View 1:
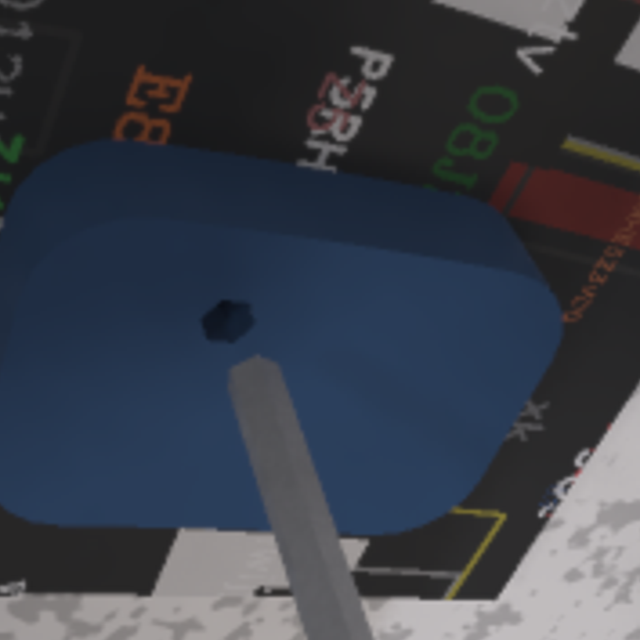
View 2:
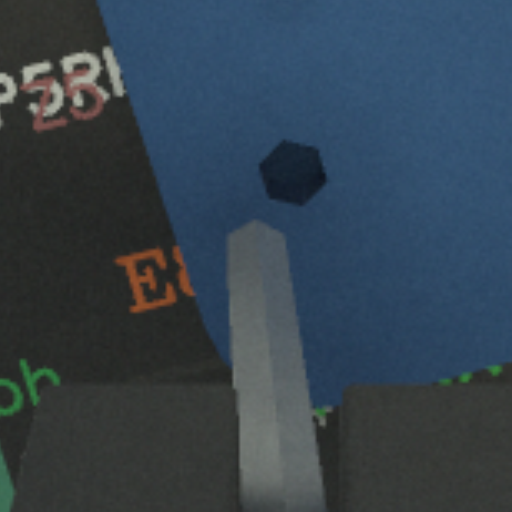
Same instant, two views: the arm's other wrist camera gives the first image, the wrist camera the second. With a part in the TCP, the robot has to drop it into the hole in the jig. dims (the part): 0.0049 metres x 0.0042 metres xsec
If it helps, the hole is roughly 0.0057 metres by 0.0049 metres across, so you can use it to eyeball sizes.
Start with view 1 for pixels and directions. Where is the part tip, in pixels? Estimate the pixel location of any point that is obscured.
(252, 373)
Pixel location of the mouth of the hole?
(228, 321)
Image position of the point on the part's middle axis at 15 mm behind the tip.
(293, 500)
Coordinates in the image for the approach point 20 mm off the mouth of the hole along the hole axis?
(280, 465)
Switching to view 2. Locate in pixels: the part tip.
(255, 249)
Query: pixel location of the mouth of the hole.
(292, 173)
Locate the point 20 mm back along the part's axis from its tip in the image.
(264, 338)
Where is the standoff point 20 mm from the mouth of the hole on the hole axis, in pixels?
(293, 247)
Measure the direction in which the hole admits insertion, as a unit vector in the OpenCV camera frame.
[-0.02, -0.34, 0.94]
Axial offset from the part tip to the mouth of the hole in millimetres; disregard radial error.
12 mm
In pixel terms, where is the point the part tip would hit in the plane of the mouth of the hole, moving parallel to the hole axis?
(258, 205)
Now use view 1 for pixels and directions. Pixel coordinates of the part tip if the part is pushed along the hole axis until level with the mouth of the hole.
(222, 291)
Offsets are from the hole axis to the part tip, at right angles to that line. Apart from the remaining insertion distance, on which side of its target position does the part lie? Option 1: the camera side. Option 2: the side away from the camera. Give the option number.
1
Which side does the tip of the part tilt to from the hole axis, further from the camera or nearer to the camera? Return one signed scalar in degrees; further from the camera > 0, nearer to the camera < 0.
-2
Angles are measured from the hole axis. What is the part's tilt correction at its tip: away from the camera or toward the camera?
The tip needs 2° away from the camera.
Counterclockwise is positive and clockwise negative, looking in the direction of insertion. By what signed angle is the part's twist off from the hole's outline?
-16°
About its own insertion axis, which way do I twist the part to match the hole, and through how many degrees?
Counterclockwise, through 16 degrees.
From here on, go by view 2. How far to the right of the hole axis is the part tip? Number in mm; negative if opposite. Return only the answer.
-3
